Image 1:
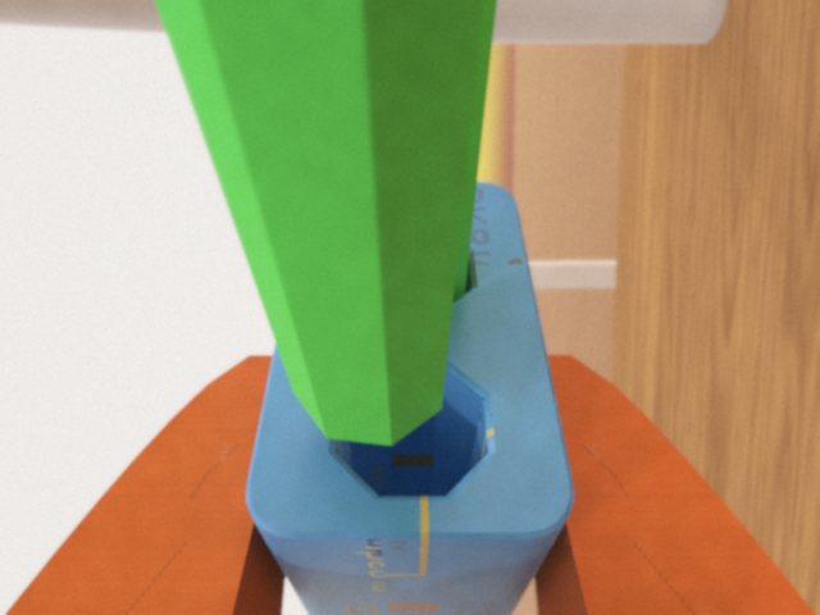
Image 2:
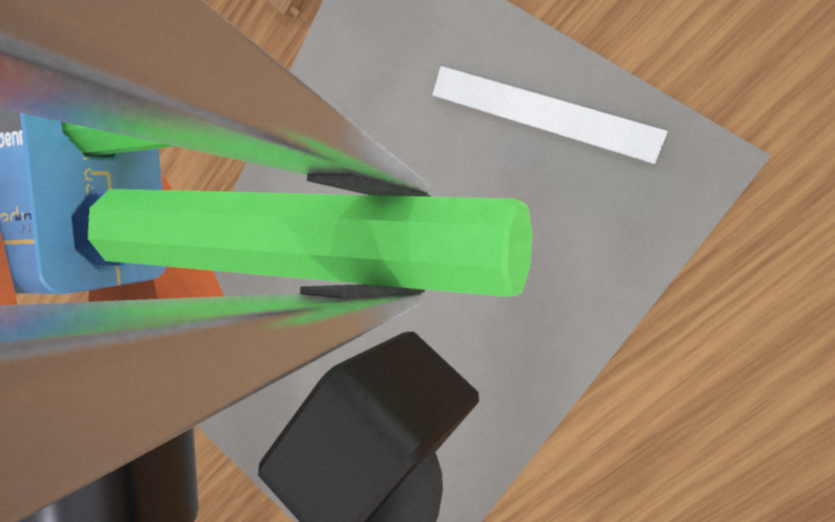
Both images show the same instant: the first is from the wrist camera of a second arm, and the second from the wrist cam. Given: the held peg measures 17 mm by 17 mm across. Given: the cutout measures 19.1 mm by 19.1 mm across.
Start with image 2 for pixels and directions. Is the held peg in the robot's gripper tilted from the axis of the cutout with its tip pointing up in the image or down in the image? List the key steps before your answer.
Tip at (117,225)
50 mm back along its center line: (287,235)
If it were straight, that would be at (287,217)
The difference has a component of 17.7 px down in the image
At about 4.78 px/mm, that's 17.7 / 4.78 = 3.7 mm
Its back end leans asin(3.7 / 50) = 4° that way, so its tip points up in the image
So: Up
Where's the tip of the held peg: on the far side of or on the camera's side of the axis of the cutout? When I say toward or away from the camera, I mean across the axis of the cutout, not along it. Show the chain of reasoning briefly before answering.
Image 2: tip at (117,225), cutout at (109,229)
Image 1: tip at (372,377), cutout at (412,421)
Let g be the gap along the axis, d the offset away from image 2's camera, and s the offset downward in image 2
s ≈ -0.9 mm
In image 2 it looks 1.8 mm out along the axis: 0.64 g + 0.77 d = 1.8
In image 1 it looks -4.7 mm across the axis (right is positive): 1.0 d - 0.02 s = -4.7
Solving: g = 8.5 mm, d = -4.7 mm
So: Camera's side
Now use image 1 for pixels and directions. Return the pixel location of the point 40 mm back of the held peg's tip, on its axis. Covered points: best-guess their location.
(335,43)
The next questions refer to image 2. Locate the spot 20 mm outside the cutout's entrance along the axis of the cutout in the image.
(167,227)
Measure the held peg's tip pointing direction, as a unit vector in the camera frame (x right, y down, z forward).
[-0.91, -0.06, 0.41]
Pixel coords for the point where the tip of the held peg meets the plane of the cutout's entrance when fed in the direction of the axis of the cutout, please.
(92,226)
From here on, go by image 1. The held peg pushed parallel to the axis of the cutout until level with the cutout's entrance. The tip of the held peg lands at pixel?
(375,414)
